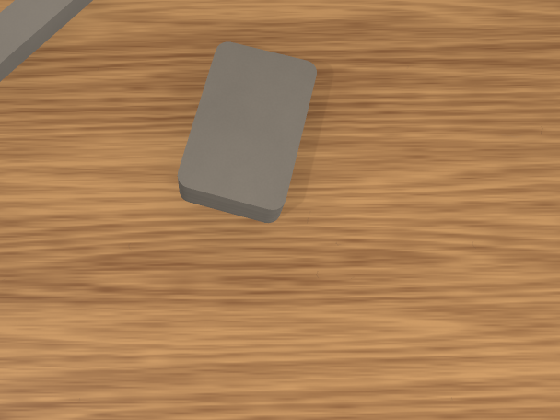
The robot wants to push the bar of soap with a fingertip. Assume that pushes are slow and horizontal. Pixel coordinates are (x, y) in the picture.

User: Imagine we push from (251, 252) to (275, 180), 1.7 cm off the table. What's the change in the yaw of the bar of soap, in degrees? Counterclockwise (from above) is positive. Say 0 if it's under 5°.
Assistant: 16
